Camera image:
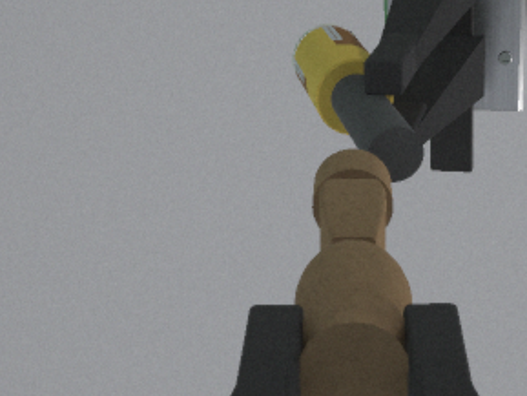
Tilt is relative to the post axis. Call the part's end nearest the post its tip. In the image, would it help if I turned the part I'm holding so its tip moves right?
No
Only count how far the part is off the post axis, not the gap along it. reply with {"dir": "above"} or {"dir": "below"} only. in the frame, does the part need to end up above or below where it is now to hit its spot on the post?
{"dir": "above"}
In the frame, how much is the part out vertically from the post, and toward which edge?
5.7 mm, toward the bottom edge
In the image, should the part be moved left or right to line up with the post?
Right
